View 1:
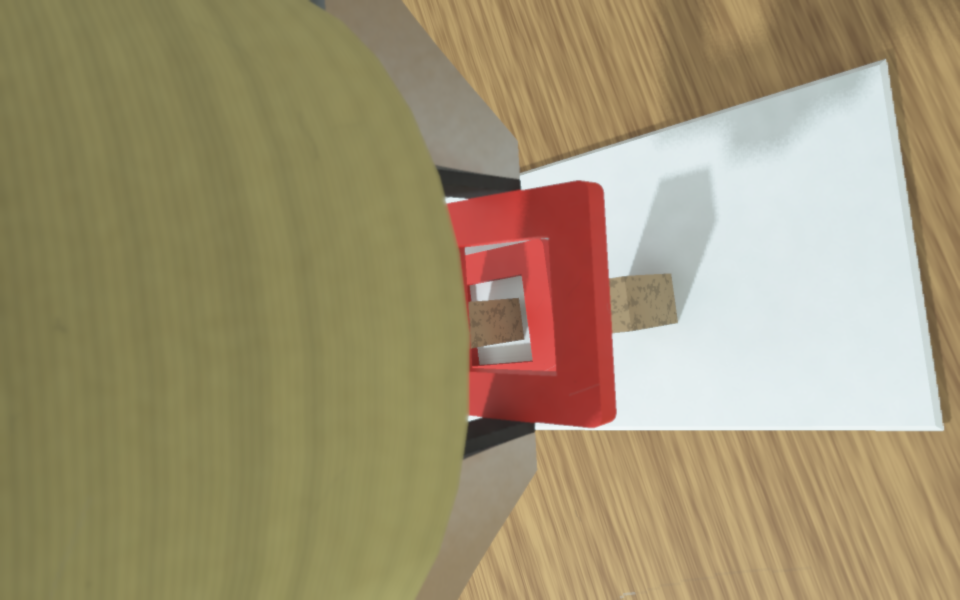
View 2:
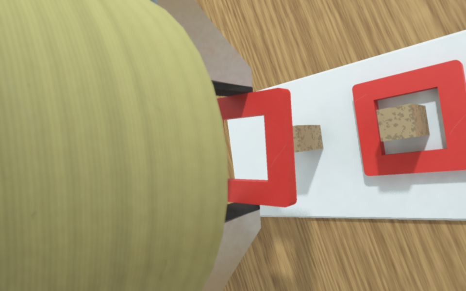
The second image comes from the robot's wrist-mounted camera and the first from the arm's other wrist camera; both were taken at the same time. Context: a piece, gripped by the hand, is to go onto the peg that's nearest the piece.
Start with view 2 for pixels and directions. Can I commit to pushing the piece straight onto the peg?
No. Roll the piece 5° counterclockwise, as seen from its rear end. Then push it straight on.

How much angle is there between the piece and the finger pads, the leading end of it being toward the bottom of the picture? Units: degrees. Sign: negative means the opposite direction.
0
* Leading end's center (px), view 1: (515, 305)
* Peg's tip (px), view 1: (603, 306)
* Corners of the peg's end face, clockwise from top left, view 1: (577, 283), (624, 275), (631, 331), (584, 336)
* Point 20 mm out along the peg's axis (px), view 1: (546, 313)
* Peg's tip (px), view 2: (287, 140)
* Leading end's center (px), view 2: (248, 148)
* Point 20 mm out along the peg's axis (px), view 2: (259, 142)
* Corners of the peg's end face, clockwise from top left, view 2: (274, 129), (296, 125), (300, 151), (278, 154)
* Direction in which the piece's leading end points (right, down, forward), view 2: [0.66, -0.05, 0.75]
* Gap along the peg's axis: 28 mm
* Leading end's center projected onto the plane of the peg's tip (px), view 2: (289, 144)
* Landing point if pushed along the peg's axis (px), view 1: (599, 297)
